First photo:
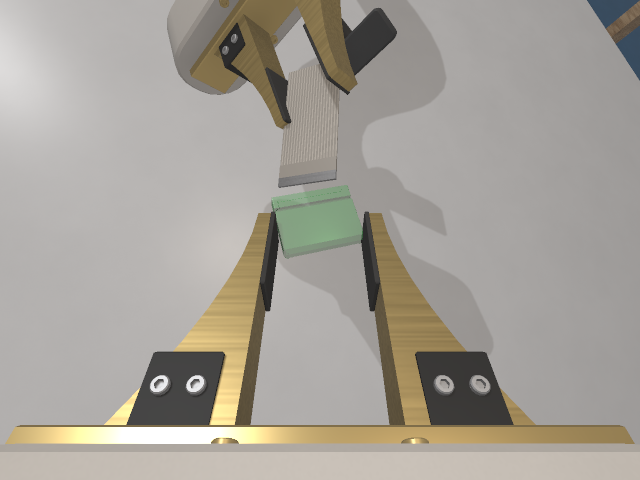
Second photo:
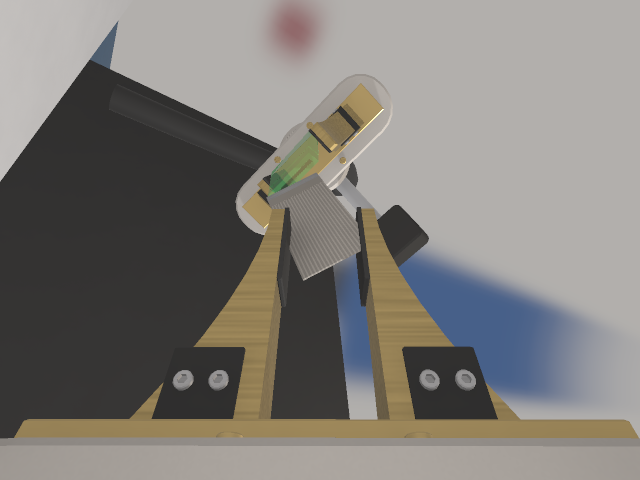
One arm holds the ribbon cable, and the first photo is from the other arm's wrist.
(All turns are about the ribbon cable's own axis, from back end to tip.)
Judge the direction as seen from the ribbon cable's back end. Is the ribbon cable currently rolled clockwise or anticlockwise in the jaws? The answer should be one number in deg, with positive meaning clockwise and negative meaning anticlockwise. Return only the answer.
-20

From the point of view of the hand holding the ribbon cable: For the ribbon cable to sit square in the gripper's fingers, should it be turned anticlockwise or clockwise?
Clockwise

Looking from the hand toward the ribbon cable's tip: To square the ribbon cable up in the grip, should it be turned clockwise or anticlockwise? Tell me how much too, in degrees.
Clockwise, 20 degrees

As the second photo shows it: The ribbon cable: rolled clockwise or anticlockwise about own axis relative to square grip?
Anticlockwise
